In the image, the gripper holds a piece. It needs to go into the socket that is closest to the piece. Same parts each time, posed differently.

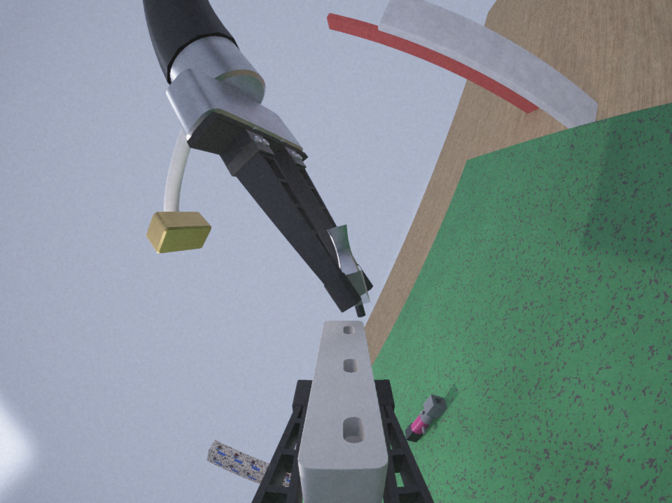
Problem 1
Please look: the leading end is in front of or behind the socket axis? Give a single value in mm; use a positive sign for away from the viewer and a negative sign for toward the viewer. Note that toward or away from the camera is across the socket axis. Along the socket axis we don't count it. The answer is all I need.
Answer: 9.9

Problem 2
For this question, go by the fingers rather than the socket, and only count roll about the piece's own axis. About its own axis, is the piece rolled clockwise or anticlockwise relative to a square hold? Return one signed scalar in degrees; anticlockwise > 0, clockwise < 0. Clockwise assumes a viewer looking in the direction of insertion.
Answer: 19

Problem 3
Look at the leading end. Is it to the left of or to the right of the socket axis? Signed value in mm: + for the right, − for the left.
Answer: 7.1

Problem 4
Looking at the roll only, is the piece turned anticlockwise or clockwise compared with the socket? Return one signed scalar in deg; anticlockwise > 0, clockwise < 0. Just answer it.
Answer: 2

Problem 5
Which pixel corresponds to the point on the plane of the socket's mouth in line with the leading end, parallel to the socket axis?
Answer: [361, 324]

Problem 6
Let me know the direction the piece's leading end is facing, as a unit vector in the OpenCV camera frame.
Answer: [0.27, 0.96, 0.10]

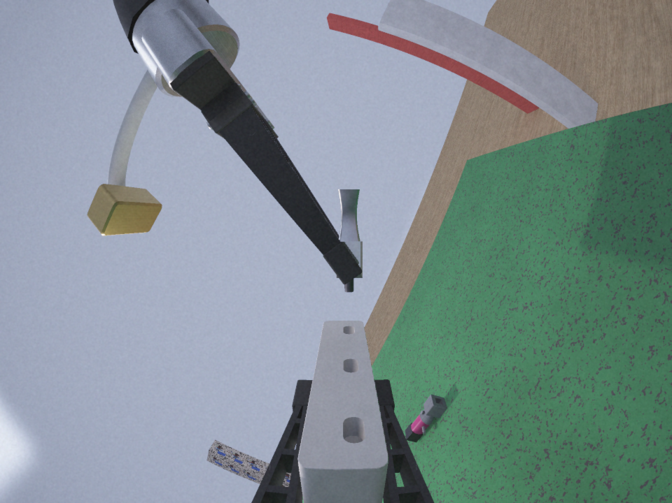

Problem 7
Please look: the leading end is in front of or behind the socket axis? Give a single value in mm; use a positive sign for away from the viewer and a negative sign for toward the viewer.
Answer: 0.0

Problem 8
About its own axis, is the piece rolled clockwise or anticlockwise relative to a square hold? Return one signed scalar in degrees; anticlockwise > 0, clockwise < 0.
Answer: 0

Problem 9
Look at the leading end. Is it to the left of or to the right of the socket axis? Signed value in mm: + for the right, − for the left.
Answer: 0.0

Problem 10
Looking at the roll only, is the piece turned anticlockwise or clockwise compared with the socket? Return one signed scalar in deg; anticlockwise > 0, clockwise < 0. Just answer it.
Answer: 0

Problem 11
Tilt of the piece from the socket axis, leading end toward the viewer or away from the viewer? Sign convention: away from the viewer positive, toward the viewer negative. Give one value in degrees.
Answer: 0

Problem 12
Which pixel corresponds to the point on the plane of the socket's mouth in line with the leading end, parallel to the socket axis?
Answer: [349, 329]

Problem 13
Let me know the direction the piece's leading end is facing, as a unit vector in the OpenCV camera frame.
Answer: [0.01, 0.99, 0.12]
